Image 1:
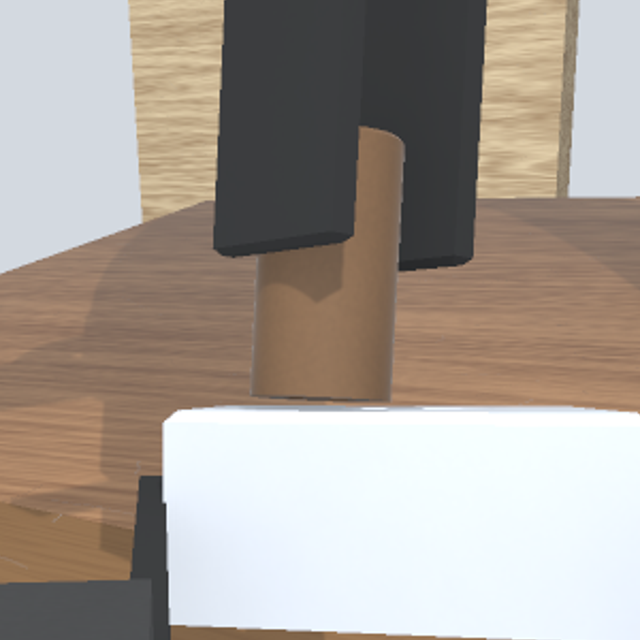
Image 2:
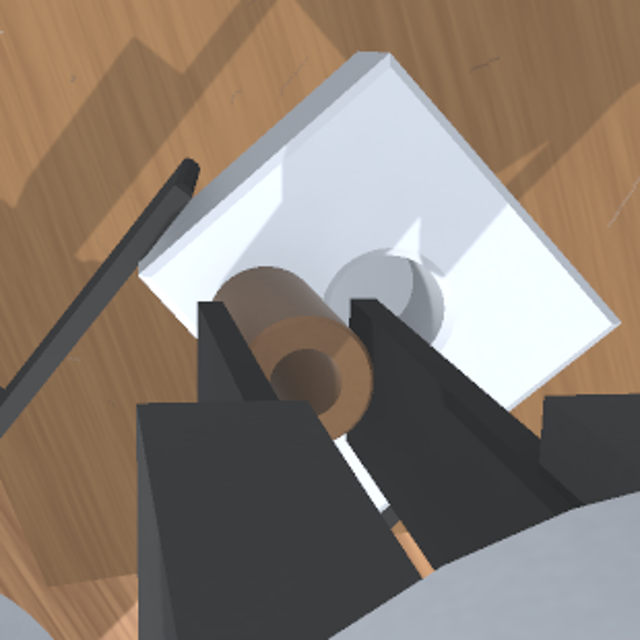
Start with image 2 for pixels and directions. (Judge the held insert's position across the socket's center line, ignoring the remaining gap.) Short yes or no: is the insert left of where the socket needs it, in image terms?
Yes
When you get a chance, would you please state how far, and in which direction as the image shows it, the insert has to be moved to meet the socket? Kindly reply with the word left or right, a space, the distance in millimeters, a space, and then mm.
right 18.0 mm
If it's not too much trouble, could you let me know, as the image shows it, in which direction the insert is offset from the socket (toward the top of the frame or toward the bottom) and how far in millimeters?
Toward the bottom of the frame, 1.2 mm
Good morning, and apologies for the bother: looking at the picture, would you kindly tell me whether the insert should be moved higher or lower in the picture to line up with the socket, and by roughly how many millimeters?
Higher, by 1.2 mm
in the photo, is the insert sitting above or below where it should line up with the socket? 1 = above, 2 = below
2
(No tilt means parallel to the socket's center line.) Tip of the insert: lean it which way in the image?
Right
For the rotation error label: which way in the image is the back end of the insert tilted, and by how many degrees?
Right, 3°
